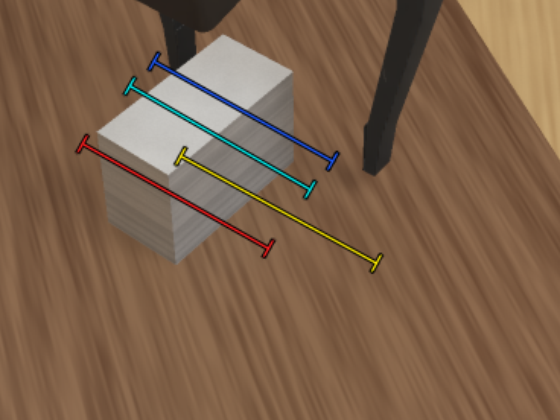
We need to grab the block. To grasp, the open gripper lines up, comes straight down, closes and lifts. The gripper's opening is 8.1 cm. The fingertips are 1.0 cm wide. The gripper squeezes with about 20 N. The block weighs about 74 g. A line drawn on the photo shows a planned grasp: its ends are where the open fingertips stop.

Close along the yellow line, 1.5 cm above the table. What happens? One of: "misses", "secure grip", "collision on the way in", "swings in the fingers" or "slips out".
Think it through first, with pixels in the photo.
Open fingertips: (180, 156) and (376, 263)
Way in: a finger hits the block at (166, 104).
Answer: collision on the way in
